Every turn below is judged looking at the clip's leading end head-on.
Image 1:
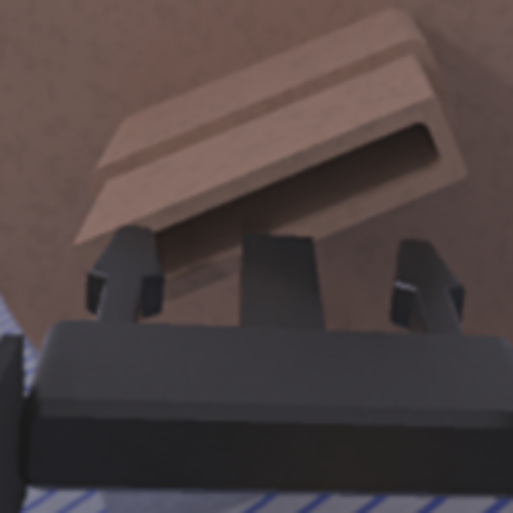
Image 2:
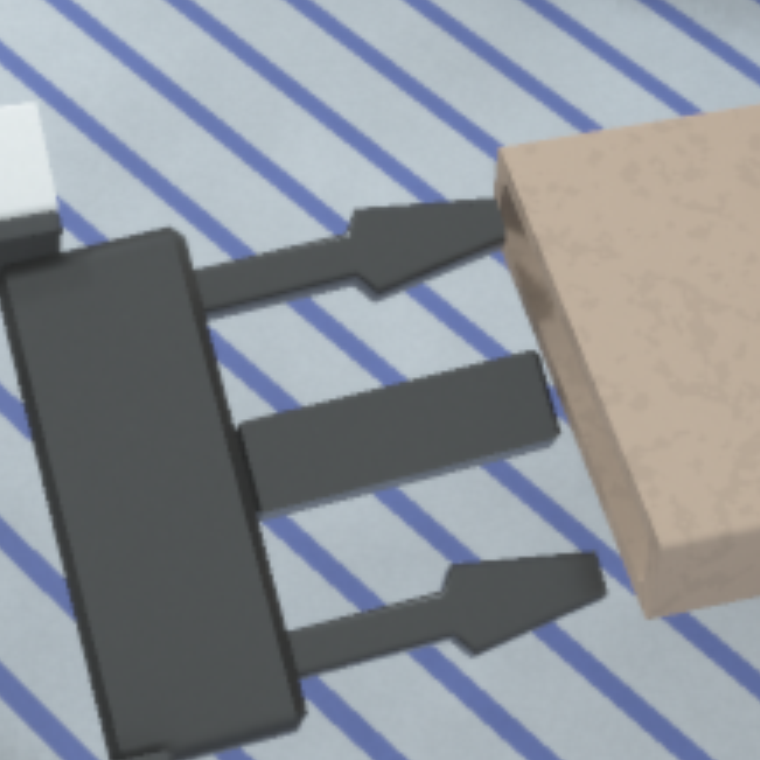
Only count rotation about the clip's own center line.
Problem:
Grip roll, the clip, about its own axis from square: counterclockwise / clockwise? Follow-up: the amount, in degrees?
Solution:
Counterclockwise, 5°
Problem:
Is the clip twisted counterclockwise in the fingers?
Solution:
Yes
